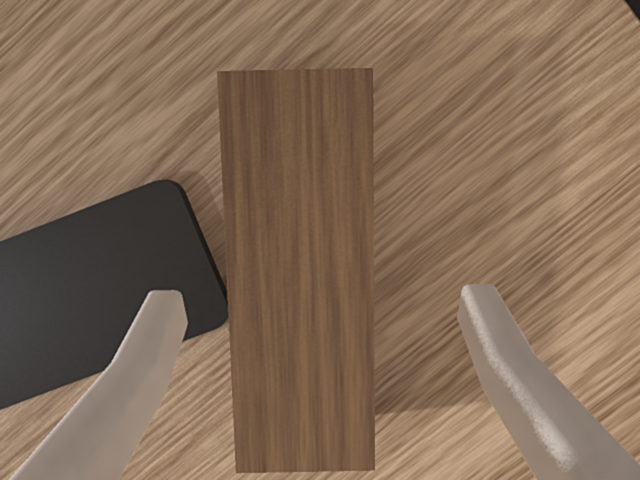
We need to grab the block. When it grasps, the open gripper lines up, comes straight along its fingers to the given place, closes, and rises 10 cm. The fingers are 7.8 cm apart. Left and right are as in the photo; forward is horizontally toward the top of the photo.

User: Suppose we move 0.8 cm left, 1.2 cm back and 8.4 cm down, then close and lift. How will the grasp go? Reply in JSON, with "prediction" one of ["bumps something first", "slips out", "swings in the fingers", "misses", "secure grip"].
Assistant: {"prediction": "secure grip"}
